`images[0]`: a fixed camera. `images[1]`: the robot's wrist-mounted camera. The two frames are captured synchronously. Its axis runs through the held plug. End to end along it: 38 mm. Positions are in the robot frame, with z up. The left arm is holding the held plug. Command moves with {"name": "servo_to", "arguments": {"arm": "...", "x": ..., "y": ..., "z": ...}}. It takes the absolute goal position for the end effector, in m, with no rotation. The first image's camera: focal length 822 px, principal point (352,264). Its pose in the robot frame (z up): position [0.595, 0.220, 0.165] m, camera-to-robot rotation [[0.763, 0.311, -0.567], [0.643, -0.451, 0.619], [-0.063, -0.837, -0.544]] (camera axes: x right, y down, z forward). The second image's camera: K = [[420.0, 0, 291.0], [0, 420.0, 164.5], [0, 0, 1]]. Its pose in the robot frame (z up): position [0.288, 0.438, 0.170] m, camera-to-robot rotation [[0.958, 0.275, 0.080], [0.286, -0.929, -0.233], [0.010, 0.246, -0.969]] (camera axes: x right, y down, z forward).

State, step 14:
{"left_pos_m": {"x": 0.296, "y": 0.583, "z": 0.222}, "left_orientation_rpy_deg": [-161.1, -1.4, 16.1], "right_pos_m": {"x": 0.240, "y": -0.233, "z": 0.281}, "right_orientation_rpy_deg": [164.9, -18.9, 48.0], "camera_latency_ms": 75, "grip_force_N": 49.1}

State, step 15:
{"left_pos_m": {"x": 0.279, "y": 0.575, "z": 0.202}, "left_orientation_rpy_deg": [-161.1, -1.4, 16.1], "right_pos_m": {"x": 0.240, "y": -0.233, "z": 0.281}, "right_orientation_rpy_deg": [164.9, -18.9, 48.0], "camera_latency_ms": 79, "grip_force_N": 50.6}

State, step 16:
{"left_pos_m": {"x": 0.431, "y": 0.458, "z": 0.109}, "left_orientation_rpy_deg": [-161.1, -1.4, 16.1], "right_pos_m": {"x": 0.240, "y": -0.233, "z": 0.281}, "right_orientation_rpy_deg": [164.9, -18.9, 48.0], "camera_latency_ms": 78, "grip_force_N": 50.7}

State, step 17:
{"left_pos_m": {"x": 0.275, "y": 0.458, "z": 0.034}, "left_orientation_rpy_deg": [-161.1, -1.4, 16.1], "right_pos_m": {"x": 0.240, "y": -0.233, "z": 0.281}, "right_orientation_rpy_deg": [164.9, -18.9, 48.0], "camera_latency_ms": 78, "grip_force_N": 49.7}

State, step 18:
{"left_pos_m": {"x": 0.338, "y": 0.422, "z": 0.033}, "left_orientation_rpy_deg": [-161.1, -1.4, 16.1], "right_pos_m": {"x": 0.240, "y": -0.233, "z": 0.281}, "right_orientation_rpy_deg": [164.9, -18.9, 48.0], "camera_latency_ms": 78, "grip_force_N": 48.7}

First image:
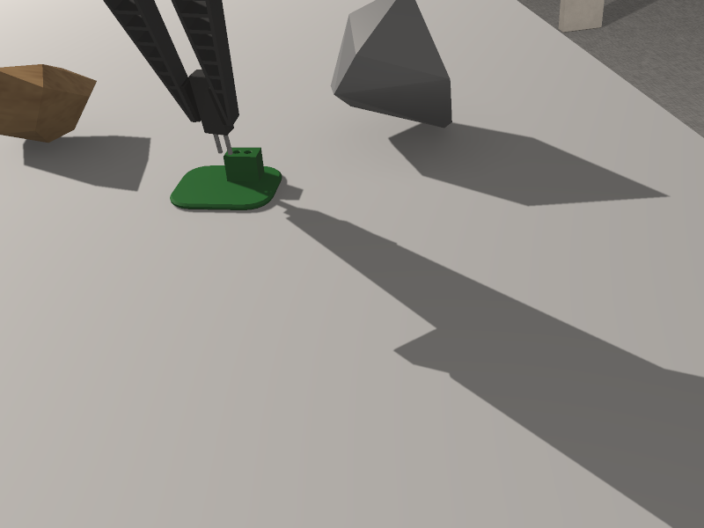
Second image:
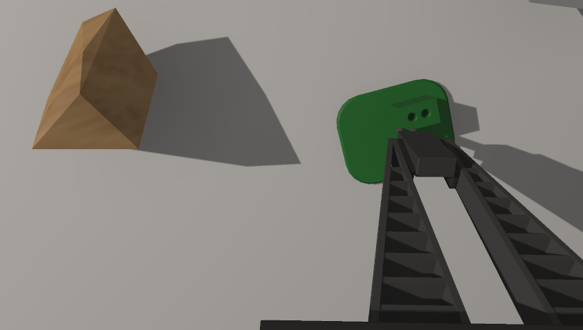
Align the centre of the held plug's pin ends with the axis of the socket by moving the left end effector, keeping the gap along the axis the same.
{"name": "servo_to", "arguments": {"arm": "left", "x": 0.341, "y": 0.429, "z": 0.033}}

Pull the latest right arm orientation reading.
[164.9, -18.9, 48.0]

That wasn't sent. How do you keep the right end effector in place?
{"name": "servo_to", "arguments": {"arm": "right", "x": 0.240, "y": -0.233, "z": 0.281}}
